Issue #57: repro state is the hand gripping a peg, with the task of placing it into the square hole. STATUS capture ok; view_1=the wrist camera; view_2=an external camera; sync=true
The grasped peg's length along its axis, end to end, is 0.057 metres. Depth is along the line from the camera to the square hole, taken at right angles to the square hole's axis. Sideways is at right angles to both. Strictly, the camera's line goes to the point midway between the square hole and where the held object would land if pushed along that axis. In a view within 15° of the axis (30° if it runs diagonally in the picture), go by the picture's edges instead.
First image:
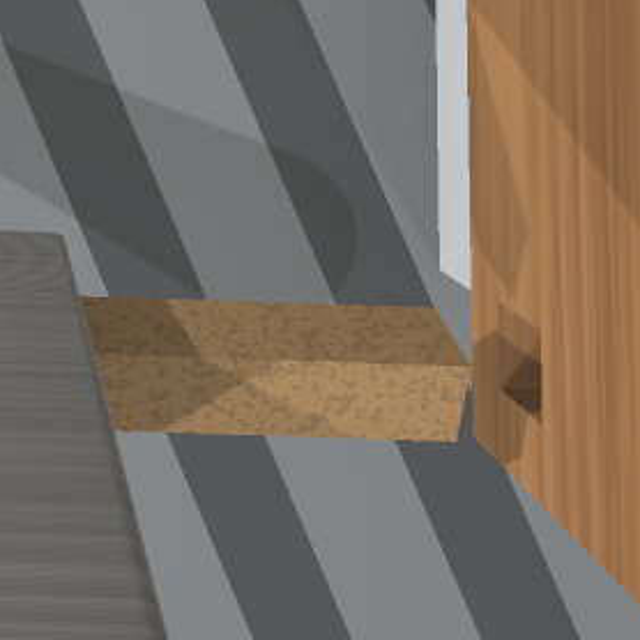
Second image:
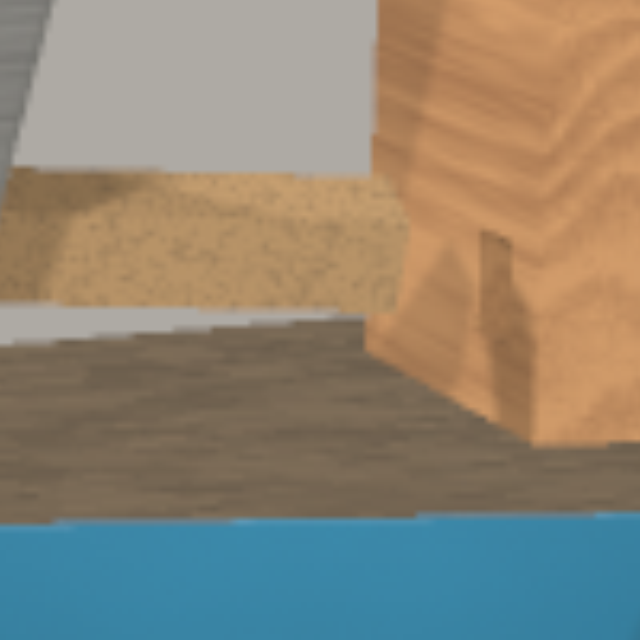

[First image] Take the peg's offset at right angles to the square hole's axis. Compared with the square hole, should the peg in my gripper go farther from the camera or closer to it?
It should go farther from the camera.
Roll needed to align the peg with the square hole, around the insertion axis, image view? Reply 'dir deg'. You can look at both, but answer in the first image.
ccw 19.9
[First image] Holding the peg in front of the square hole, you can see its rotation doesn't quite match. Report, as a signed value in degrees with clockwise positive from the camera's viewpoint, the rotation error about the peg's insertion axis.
+19.9 degrees
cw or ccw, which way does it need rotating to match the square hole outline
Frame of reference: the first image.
ccw
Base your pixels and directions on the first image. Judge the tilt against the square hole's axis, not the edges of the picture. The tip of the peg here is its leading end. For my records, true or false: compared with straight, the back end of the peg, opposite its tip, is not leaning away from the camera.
True
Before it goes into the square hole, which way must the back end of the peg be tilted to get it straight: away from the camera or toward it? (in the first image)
The back end must be tilted 1.9° away from the camera.
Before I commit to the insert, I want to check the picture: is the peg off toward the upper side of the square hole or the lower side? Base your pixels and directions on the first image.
It's off toward the lower side in the picture.
